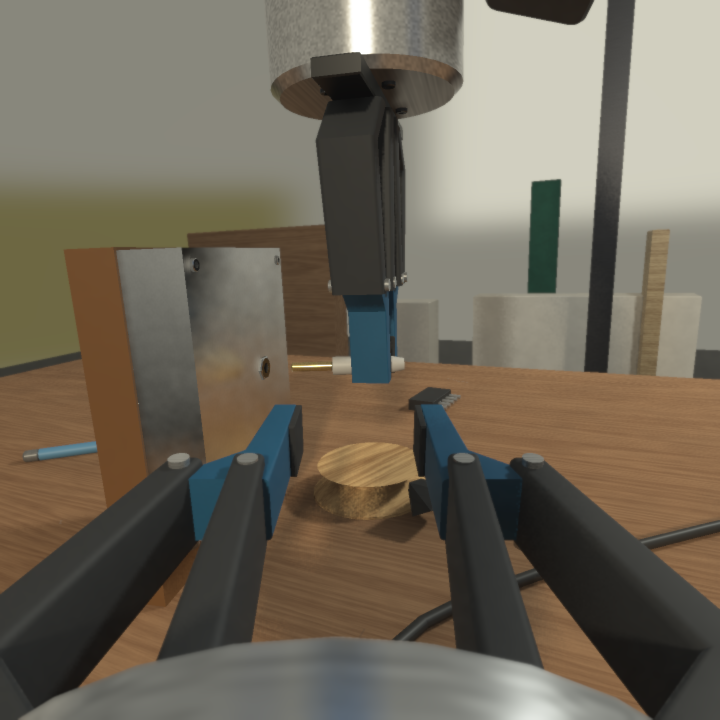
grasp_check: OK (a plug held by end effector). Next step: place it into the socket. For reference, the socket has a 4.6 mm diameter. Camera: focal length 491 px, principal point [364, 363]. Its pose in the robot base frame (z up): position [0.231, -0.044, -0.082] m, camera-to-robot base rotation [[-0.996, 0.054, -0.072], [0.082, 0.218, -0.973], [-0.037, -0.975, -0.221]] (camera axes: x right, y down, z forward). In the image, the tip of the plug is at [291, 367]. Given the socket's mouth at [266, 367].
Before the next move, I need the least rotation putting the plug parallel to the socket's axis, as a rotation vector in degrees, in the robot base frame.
[0, 0, -11]

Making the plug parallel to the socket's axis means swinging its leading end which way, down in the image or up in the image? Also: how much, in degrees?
2 degrees up

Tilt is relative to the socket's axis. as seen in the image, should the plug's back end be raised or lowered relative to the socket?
it should be lowered.

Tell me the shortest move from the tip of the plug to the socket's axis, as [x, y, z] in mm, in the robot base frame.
[0.5, 1.8, 0.0]

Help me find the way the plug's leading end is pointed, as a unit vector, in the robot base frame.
[1.00, -0.09, 0.01]

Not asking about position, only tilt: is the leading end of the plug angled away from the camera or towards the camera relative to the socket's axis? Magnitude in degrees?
11 degrees towards

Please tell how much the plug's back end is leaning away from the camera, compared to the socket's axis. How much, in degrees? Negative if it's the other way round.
11
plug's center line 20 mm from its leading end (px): [337, 365]
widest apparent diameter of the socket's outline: 10 px
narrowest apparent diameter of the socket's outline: 4 px
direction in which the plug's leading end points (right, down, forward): [-1.00, 0.03, 0.01]
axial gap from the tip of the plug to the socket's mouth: 0.011 m
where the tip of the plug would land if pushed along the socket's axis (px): [267, 366]
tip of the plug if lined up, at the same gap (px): [290, 368]
